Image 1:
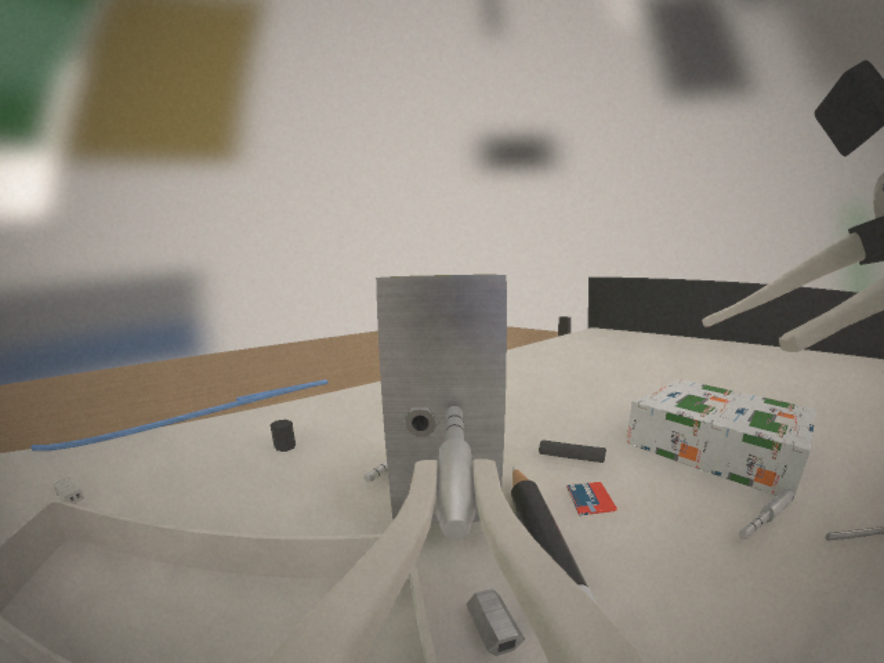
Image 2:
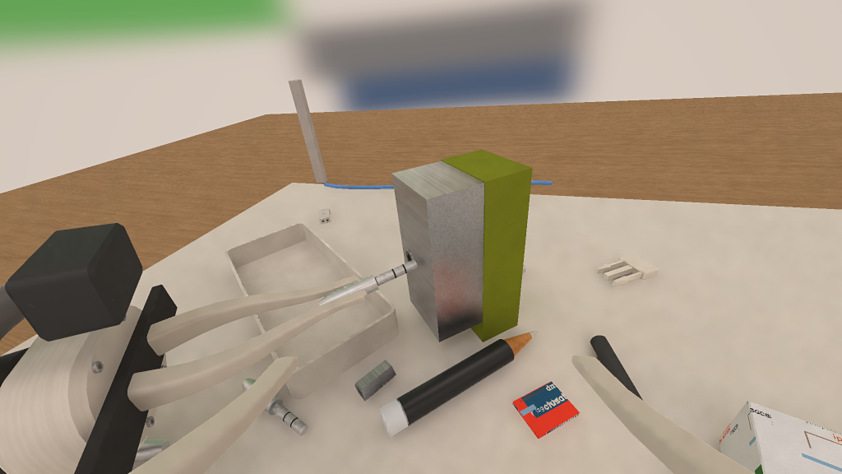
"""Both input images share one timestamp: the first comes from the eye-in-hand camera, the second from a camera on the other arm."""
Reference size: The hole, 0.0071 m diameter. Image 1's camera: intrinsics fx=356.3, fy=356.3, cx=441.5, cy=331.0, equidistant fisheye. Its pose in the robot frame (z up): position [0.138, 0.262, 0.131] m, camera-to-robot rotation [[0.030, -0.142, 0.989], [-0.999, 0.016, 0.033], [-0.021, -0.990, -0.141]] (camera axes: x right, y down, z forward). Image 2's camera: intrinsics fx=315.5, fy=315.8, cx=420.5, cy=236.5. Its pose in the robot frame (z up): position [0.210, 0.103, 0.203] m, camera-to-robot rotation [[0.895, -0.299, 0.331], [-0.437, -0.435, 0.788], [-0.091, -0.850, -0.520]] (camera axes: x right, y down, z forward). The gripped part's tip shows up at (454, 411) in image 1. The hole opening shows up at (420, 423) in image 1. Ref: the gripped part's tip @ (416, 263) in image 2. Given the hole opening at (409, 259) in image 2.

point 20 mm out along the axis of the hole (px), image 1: (415, 444)
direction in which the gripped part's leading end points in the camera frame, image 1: [0.02, -0.23, 0.97]
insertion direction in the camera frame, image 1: [0.03, -0.14, 0.99]
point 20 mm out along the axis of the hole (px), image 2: (383, 268)
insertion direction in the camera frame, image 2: [0.89, -0.30, 0.33]
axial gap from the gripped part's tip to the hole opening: 0.3 mm
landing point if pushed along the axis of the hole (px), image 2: (417, 263)
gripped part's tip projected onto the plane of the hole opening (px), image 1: (454, 411)

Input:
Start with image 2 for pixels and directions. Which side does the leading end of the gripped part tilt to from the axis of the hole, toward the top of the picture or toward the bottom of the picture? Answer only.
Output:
up

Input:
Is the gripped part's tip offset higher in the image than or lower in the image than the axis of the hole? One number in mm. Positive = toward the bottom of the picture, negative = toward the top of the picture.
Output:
+4.4

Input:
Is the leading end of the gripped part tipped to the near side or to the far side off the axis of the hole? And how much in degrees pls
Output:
3° to the near side

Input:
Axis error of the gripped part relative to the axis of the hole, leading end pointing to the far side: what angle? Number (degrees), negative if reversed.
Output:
-3

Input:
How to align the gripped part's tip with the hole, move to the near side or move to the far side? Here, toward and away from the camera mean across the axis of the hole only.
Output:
far side

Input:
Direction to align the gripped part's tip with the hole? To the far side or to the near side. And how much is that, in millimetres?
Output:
14.1 mm to the far side
